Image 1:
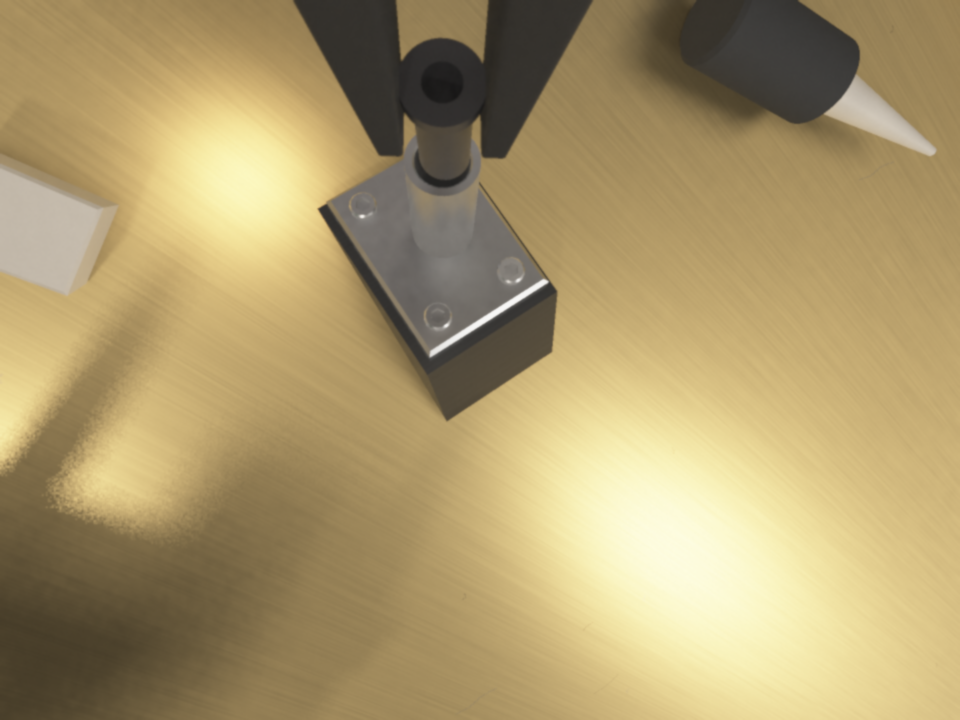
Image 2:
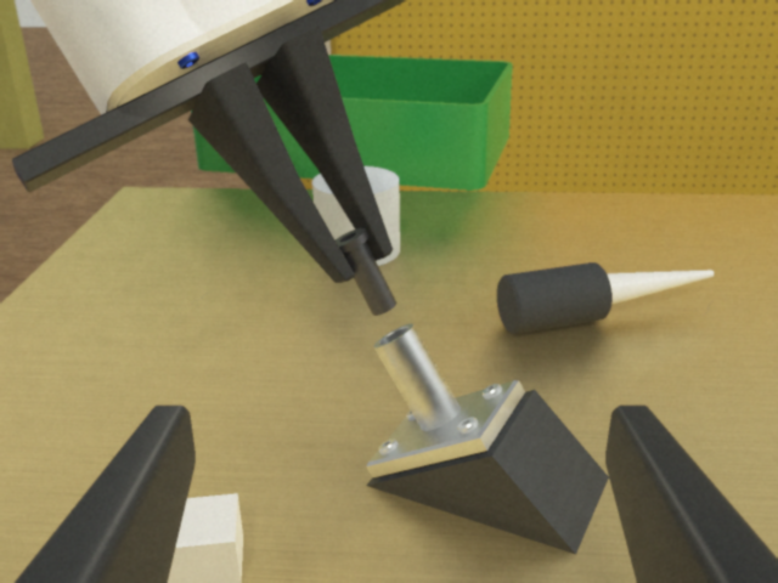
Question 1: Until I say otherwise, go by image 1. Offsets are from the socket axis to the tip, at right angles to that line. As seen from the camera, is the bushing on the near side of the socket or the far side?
near
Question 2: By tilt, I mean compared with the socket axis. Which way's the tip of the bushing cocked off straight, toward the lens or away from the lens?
Away
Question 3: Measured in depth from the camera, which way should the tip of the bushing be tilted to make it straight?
Toward the camera
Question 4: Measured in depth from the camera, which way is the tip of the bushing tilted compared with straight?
Away from the camera
